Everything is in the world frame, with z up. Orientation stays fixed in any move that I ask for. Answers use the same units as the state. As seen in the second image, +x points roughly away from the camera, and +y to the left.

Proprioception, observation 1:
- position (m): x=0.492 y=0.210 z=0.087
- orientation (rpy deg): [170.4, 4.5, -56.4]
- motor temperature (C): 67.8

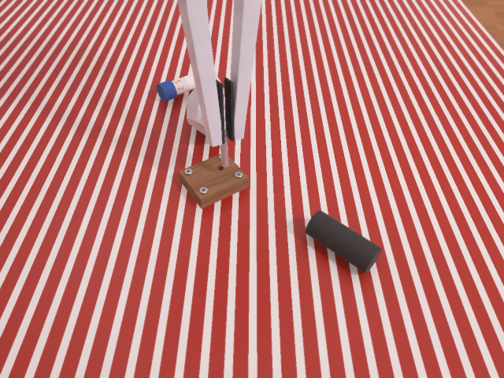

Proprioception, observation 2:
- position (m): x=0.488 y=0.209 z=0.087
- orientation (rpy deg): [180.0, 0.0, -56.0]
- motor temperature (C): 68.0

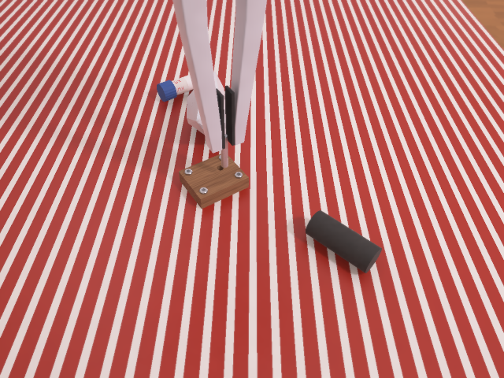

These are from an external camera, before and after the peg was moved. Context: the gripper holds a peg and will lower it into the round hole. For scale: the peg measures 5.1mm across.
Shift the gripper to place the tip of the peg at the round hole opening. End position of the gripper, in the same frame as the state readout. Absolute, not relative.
x=0.495 y=0.213 z=0.078
